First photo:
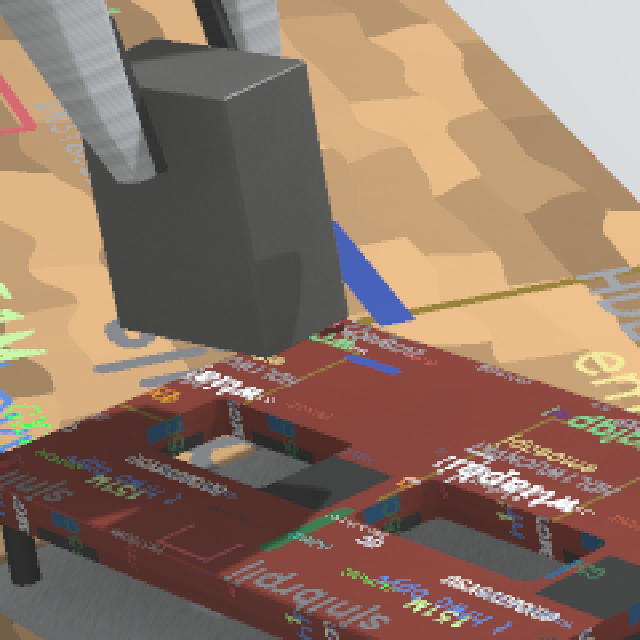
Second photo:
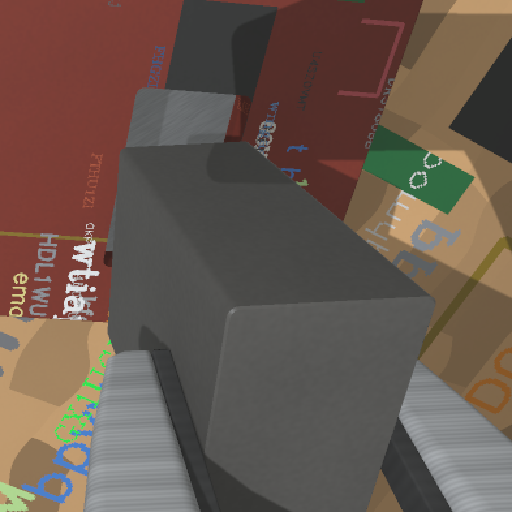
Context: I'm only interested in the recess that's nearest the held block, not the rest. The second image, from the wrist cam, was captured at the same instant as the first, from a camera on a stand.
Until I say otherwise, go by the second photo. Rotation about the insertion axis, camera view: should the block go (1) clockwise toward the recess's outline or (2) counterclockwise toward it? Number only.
1
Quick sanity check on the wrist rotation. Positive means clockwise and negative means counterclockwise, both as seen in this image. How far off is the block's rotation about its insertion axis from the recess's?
-7°
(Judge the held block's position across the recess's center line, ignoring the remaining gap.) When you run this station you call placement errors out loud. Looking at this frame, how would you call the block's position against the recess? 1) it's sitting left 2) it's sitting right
1
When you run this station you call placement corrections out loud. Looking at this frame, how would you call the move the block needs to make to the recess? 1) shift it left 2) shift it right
2
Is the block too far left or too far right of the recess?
left
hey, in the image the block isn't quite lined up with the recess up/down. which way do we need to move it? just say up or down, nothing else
up
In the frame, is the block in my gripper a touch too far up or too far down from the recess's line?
down
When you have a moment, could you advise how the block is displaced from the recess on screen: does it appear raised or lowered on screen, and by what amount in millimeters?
Lowered, 3 mm
